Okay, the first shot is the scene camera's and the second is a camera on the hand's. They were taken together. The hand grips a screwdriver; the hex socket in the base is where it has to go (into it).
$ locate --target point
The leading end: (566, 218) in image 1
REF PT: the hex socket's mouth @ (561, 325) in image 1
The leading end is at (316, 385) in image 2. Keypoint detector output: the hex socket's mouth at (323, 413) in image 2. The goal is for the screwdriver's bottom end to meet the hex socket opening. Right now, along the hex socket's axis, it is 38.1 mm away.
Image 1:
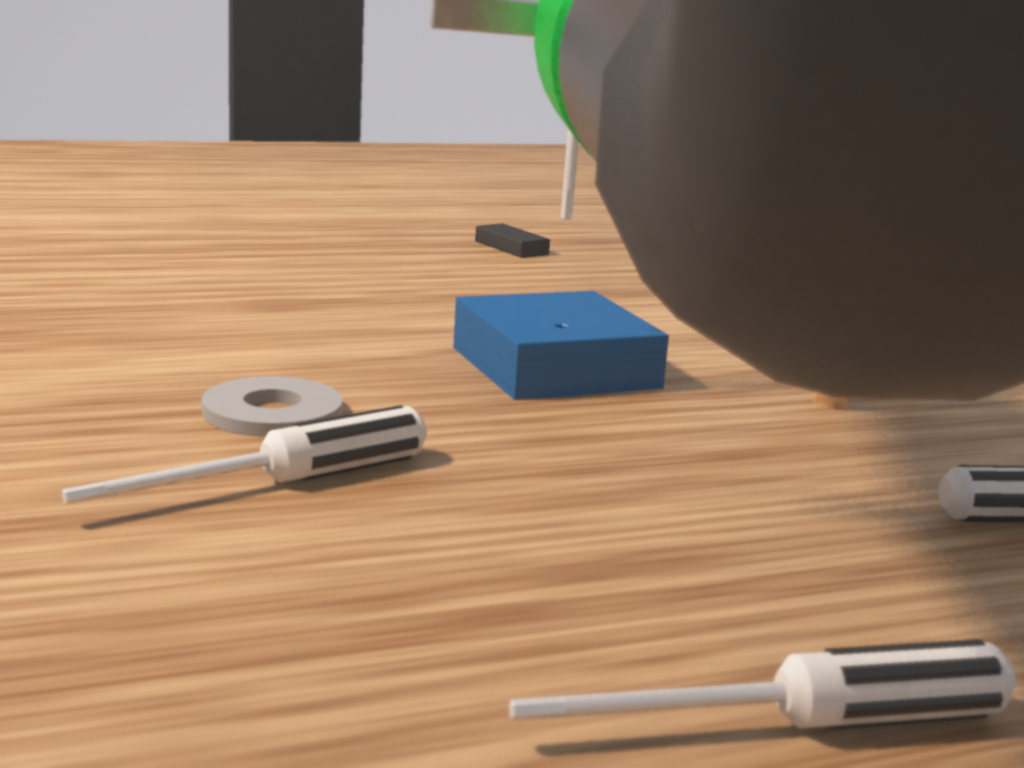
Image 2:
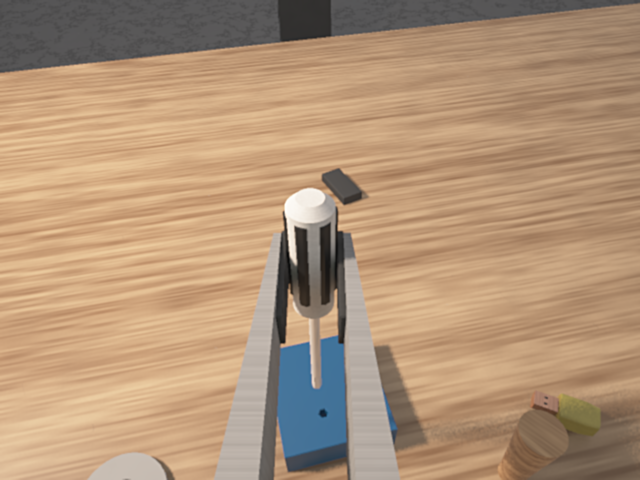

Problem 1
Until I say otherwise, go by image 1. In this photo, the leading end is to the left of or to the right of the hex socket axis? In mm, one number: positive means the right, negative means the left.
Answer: -1
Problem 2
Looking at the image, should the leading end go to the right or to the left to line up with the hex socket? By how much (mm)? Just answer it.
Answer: 1 mm right
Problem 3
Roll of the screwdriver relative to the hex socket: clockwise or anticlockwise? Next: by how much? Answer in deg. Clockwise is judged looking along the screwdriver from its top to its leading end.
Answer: Unclear from this view: probably between 34 degrees clockwise and 3 degrees clockwise. I'd look again from closer, or from another side.
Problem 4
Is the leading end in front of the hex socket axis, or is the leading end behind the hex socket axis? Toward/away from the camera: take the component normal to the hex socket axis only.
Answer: in front
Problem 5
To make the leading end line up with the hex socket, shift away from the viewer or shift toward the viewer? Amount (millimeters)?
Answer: 5 mm away
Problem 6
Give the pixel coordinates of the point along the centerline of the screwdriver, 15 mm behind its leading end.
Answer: (570, 173)
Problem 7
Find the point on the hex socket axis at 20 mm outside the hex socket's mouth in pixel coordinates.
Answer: (565, 269)
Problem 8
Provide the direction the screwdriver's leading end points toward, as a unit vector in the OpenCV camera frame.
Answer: [-0.07, 0.95, 0.30]
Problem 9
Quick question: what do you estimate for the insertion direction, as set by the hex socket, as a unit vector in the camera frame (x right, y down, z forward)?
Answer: [-0.06, 0.95, 0.32]
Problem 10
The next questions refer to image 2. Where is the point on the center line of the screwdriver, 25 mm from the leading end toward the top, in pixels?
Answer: (315, 353)
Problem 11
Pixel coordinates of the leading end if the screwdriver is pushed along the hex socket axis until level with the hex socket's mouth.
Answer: (319, 421)
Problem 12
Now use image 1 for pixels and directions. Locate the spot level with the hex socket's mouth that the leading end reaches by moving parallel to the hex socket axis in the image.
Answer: (557, 329)
